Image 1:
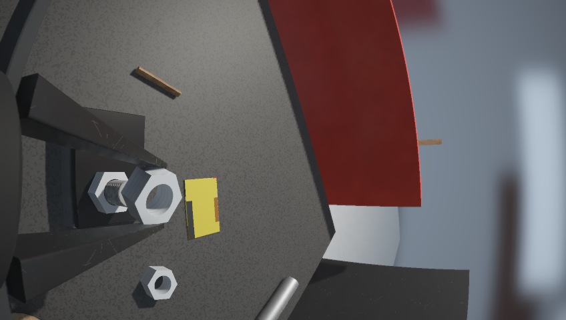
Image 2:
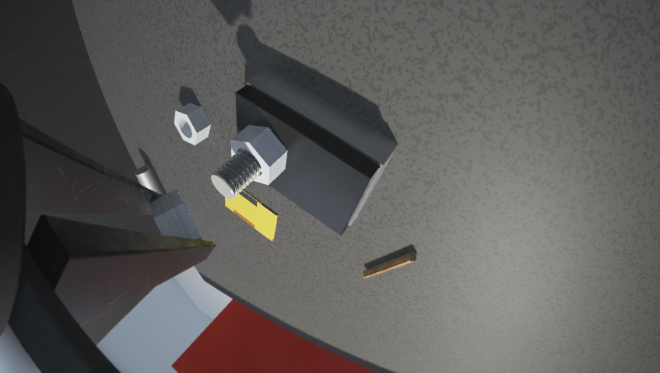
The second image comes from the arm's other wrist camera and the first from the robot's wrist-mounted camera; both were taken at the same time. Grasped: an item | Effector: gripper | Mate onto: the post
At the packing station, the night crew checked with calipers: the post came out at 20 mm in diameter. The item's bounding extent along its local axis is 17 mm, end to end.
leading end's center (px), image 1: [144, 190]
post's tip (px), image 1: [129, 194]
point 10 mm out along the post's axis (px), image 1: [136, 194]
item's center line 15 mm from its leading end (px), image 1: [158, 199]
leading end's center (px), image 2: [191, 219]
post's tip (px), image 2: [221, 187]
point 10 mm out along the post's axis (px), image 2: [209, 198]
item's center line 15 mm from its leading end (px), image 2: [167, 232]
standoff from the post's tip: 27.5 mm
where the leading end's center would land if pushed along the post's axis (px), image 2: [226, 187]
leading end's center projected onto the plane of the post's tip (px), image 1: [124, 188]
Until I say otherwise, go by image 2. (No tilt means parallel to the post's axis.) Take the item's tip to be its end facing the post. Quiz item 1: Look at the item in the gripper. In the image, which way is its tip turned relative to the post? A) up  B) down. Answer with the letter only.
B
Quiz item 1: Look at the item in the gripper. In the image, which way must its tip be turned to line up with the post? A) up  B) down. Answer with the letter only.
A
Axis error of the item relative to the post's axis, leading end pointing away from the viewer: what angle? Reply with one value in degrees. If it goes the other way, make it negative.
-10
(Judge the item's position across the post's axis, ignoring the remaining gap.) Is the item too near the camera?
Yes
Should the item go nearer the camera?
No
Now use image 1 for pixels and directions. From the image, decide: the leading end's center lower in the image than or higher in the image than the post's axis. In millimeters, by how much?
higher, 3.7 mm
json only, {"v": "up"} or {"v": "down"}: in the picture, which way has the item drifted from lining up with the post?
{"v": "up"}
